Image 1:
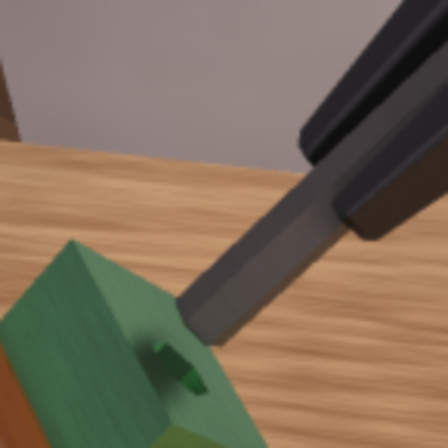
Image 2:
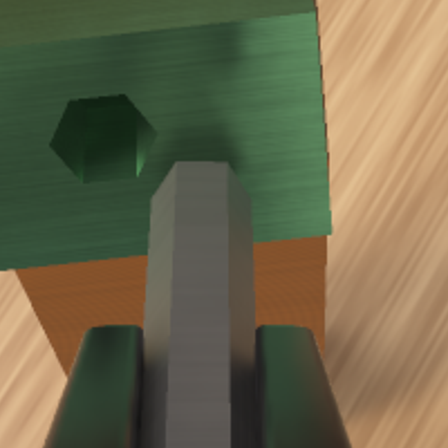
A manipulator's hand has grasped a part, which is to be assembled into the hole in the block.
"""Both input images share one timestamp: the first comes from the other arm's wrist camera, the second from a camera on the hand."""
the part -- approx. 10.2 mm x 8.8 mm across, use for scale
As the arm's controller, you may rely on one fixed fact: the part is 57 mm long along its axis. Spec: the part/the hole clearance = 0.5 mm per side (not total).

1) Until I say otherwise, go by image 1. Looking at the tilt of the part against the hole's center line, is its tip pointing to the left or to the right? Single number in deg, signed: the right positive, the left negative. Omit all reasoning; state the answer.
-3
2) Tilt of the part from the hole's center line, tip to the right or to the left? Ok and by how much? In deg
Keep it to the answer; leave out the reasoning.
left, 3 degrees
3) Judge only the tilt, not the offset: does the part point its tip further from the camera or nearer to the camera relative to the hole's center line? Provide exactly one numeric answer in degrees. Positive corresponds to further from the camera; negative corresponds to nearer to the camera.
1
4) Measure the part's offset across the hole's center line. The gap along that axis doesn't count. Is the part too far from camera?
Yes
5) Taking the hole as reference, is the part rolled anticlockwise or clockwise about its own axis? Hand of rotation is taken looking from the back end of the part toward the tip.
clockwise
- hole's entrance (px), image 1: (181, 369)
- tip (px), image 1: (196, 325)
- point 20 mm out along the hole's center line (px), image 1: (276, 271)
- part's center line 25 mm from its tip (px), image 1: (318, 212)
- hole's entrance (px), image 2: (103, 139)
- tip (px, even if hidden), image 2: (201, 196)
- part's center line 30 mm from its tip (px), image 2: (199, 379)
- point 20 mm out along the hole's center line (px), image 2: (100, 242)
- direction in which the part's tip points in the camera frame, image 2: [0.00, -0.53, 0.85]
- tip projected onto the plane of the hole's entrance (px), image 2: (200, 181)
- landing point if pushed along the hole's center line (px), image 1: (182, 339)
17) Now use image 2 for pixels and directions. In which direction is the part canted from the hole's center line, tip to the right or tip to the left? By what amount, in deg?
right, 3 degrees
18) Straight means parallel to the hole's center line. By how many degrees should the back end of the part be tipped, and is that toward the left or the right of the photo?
3°, toward the right.
